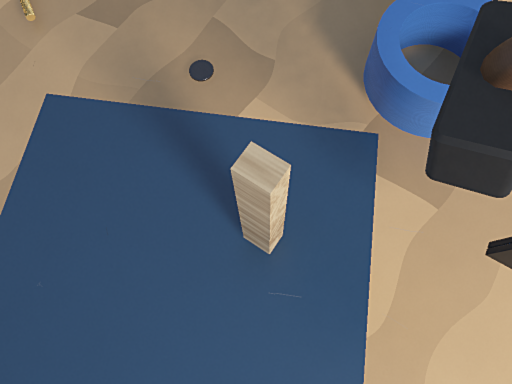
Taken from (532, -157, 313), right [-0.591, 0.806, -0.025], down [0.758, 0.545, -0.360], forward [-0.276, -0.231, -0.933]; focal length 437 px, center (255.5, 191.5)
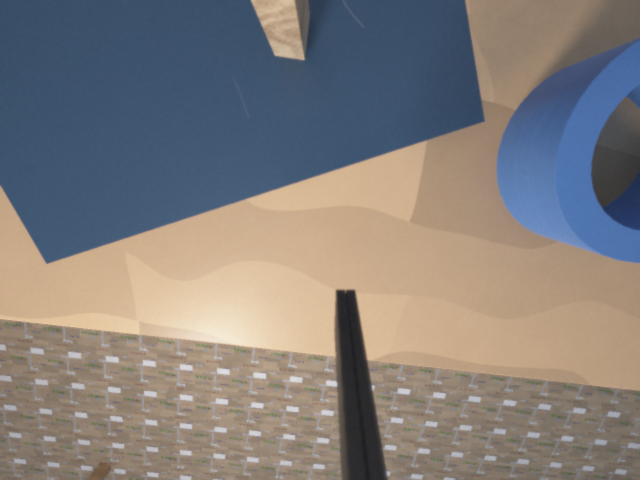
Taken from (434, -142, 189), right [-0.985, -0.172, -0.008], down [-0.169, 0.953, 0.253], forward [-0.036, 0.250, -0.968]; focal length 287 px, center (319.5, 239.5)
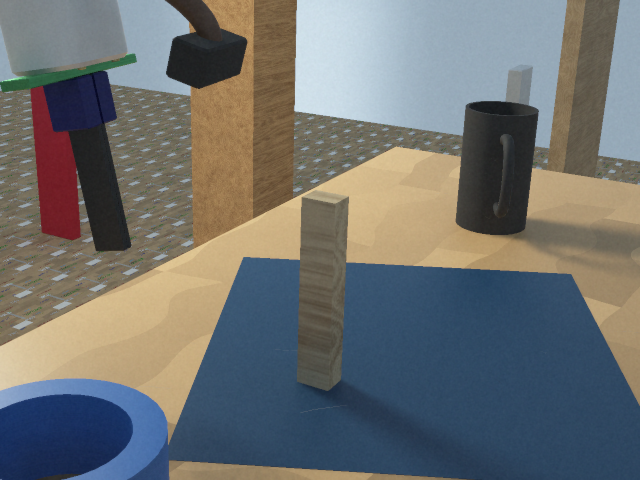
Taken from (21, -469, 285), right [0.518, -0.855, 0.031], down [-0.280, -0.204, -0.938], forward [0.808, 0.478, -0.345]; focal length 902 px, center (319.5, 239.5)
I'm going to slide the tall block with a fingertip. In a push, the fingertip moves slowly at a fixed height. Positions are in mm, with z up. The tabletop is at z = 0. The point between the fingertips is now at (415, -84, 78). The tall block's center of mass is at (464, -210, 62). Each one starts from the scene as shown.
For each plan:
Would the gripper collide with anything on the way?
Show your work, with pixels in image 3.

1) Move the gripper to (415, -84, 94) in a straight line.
Path of the gripper's tip: (113, 249) to (112, 224)
Height above the table: 78 mm to 94 mm
Nothing is in the way.
Answer: No.

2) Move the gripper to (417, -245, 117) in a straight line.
Path of the gripper's tip: (113, 249) to (335, 241)
Height above the table: 78 mm to 117 mm
Nothing is in the way.
Answer: No.

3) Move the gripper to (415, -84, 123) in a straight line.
Path of the gripper's tip: (113, 249) to (110, 180)
Height above the table: 78 mm to 123 mm
Nothing is in the way.
Answer: No.
